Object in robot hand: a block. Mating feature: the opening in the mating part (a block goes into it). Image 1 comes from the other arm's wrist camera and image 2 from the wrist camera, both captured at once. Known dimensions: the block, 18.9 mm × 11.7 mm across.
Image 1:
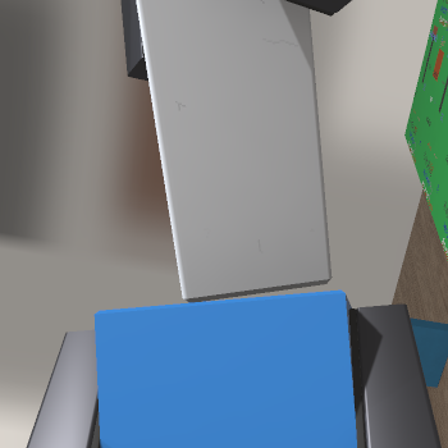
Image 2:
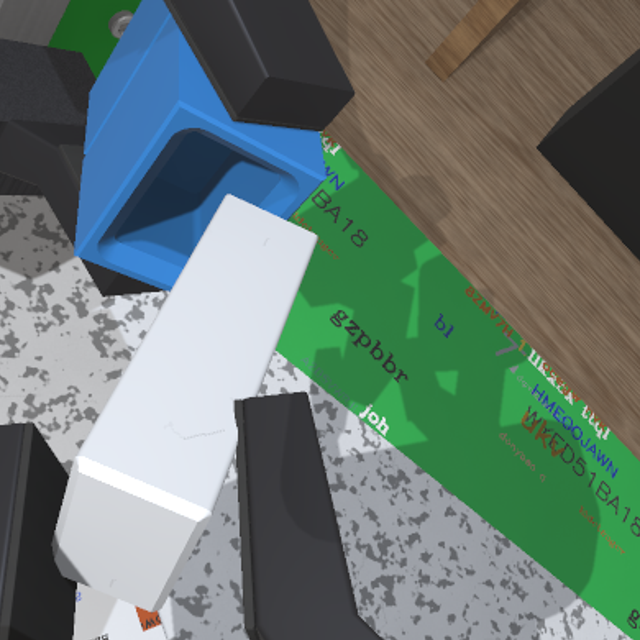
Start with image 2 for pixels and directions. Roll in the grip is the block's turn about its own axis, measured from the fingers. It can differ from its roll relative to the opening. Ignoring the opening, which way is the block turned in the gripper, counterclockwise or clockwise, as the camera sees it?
It's turned clockwise in the gripper.
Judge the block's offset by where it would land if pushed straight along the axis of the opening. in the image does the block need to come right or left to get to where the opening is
left
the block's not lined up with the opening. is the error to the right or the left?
to the right
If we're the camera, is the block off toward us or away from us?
away from us
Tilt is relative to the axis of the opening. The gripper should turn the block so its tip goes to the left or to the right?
So the tip goes to the left.
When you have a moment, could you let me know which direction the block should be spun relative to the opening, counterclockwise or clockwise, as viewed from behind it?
Clockwise
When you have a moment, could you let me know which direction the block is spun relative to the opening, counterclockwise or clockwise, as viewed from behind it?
Counterclockwise
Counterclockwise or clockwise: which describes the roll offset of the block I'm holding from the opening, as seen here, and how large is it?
Counterclockwise, 16°.
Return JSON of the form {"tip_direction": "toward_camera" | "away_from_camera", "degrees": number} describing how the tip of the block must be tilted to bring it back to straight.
{"tip_direction": "toward_camera", "degrees": 11}
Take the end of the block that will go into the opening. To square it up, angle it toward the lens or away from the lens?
Toward the lens
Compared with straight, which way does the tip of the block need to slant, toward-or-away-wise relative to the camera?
Toward the camera
